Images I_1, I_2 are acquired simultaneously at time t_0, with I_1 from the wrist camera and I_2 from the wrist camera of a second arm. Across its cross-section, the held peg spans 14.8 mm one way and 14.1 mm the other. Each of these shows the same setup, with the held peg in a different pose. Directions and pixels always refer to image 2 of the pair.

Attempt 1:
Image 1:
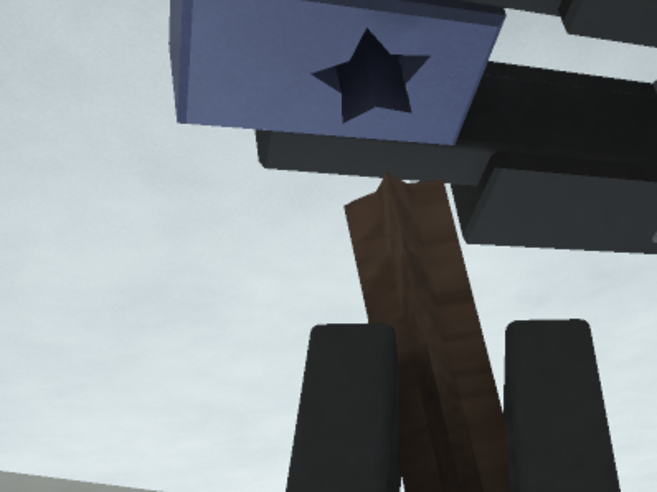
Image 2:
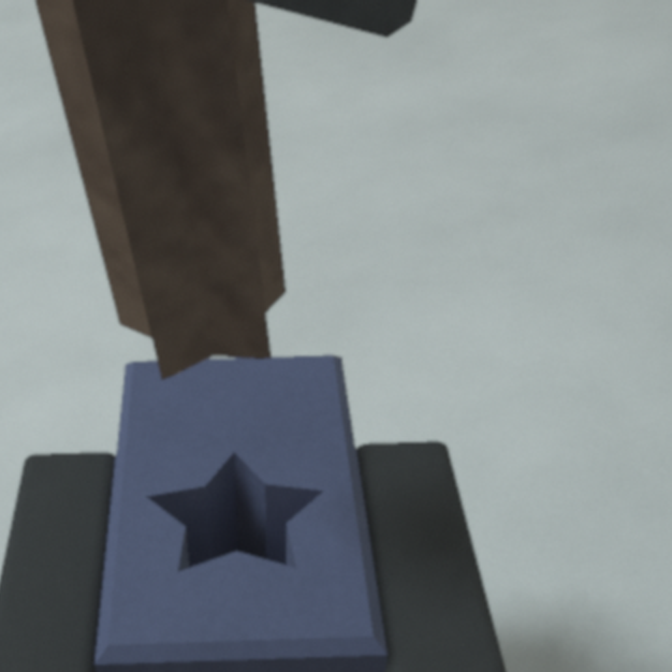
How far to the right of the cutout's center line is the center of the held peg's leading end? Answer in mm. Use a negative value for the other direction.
-2

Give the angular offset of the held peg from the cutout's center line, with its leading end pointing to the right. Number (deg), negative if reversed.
6

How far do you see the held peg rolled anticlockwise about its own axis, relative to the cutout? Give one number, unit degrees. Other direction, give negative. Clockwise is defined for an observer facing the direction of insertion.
8

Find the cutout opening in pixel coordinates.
(235, 513)

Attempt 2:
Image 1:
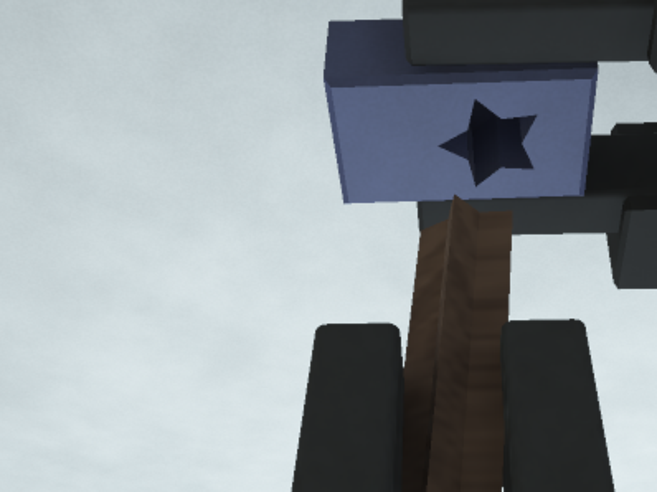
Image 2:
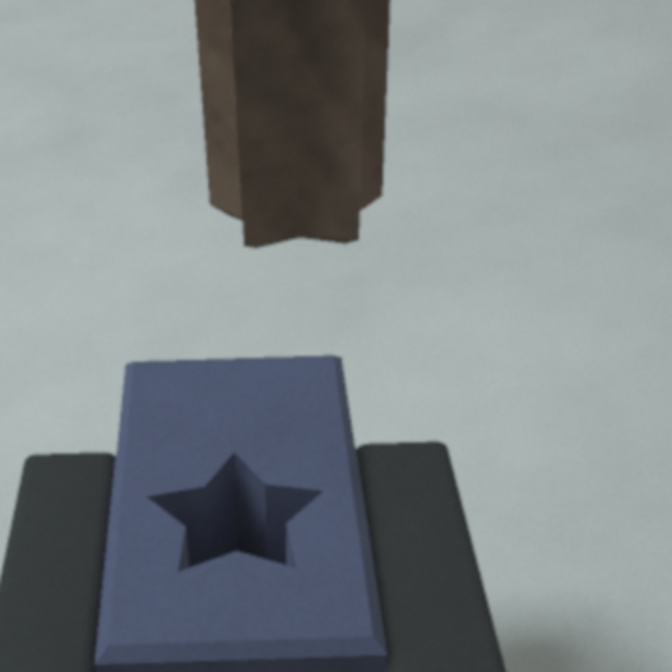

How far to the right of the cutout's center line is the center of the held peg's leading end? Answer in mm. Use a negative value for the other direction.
6

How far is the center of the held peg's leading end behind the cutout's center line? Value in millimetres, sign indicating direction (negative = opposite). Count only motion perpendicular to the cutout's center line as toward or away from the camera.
5

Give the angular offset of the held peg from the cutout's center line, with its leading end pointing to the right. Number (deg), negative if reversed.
2

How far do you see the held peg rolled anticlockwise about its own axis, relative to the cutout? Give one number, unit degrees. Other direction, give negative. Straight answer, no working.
0

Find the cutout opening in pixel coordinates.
(235, 513)

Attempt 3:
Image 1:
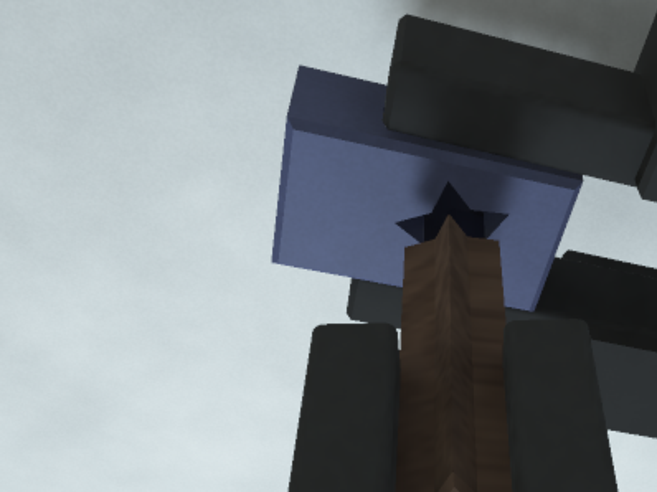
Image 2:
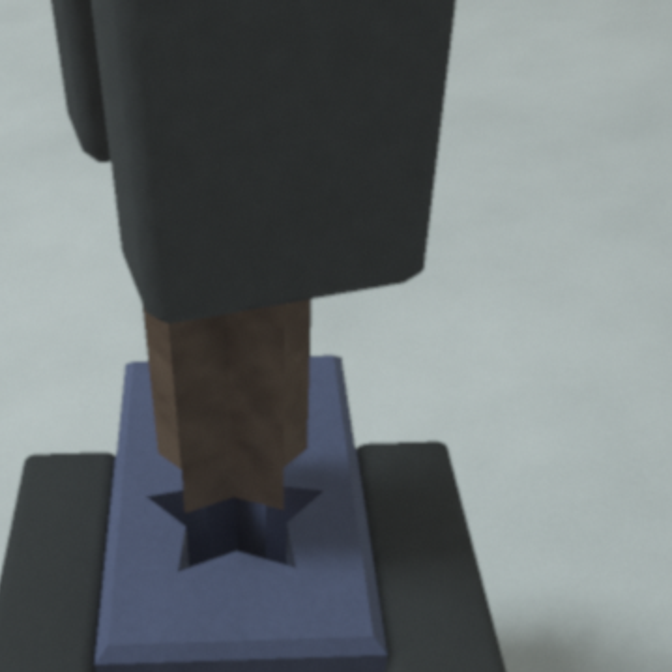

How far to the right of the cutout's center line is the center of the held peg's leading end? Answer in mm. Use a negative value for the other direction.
0

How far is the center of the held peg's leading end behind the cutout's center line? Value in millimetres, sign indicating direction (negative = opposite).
0

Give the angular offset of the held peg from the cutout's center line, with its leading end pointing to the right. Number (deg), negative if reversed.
0

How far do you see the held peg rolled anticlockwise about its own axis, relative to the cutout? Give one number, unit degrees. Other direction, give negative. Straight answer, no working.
0

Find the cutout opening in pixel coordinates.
(235, 513)

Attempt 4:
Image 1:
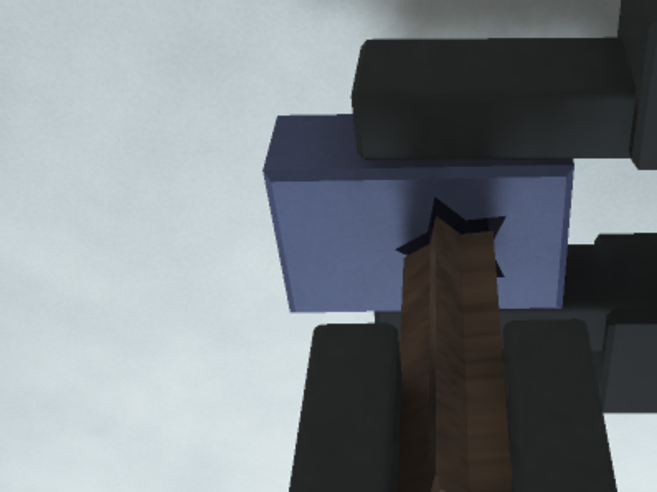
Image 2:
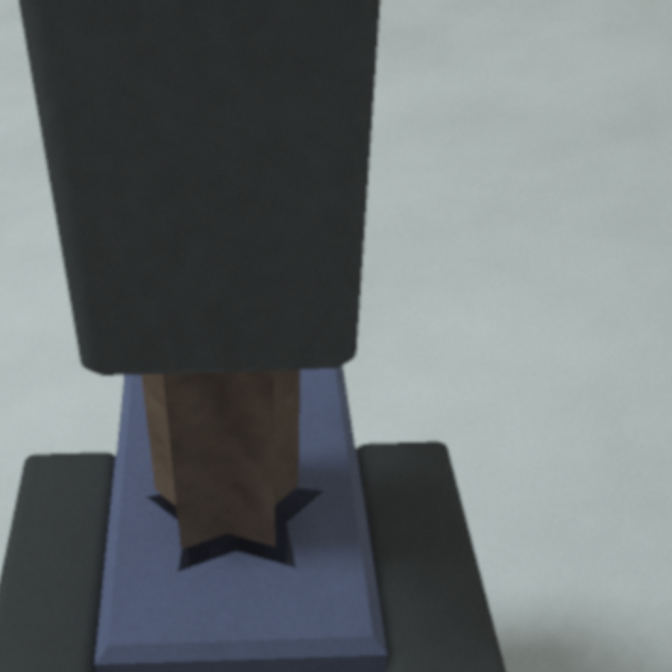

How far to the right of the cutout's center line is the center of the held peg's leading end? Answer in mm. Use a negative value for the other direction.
-1

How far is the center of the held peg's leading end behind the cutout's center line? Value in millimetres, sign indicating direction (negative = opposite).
1

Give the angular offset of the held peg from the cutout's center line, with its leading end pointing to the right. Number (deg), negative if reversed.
0

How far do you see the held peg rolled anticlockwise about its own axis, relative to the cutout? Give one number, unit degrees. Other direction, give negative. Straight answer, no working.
0

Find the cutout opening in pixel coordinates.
(235, 513)
